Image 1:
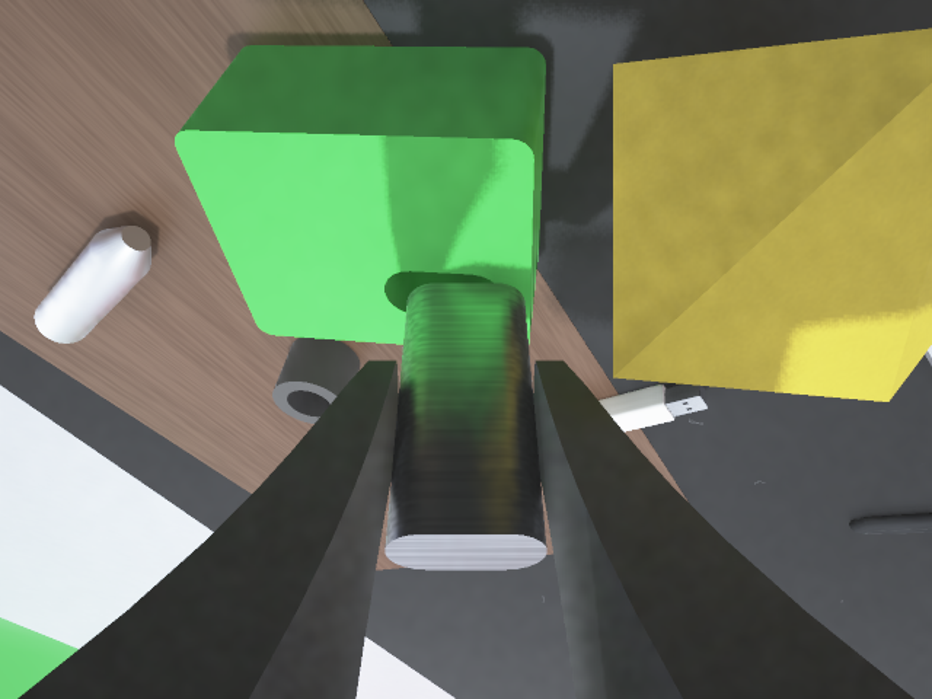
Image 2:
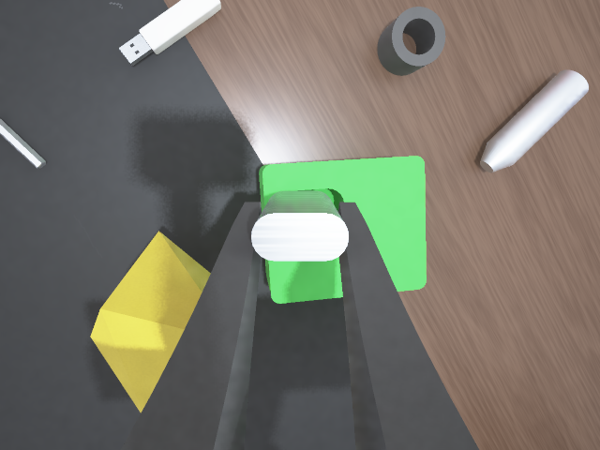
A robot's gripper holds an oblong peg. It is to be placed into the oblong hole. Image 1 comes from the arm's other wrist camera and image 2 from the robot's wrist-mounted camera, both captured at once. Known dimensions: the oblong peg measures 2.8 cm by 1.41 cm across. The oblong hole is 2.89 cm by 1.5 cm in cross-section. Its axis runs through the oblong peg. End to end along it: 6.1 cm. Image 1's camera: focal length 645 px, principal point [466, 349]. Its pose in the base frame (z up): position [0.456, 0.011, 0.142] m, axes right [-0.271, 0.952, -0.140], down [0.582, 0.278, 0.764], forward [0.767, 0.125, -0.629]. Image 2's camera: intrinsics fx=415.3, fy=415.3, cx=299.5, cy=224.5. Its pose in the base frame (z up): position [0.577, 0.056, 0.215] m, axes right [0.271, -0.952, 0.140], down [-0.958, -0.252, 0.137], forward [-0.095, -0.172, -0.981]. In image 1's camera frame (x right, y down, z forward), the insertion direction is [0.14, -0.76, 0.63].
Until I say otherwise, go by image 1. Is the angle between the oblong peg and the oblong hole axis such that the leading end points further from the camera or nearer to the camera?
Further
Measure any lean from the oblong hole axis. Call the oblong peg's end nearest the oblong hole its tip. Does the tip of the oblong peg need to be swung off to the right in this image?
Yes.
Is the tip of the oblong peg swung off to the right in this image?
No.
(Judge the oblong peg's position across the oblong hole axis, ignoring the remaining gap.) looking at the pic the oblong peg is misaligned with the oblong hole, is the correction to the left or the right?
to the left
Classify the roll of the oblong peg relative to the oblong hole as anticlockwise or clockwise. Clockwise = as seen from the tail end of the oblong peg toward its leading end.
Clockwise
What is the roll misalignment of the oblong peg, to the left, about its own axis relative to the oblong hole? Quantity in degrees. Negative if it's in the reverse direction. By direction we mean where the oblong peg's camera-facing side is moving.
-3
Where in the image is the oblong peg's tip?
[466, 305]
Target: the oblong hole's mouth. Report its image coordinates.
[443, 295]
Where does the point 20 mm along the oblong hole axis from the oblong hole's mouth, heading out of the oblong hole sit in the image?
[428, 360]
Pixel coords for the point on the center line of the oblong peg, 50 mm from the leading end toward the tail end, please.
[466, 494]
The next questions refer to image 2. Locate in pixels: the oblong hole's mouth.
[312, 206]
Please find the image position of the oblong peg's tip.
[300, 207]
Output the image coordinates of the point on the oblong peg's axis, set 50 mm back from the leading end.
[300, 229]
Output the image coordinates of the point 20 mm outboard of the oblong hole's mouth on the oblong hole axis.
[321, 211]
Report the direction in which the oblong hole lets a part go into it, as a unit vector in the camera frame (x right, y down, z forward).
[-0.14, -0.14, 0.98]
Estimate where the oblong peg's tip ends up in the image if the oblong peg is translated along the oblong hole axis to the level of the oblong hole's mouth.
[299, 206]
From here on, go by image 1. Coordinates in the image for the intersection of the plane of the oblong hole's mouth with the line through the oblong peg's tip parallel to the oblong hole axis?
[467, 298]
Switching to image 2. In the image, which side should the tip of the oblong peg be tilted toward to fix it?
Left
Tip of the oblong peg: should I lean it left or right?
Left.
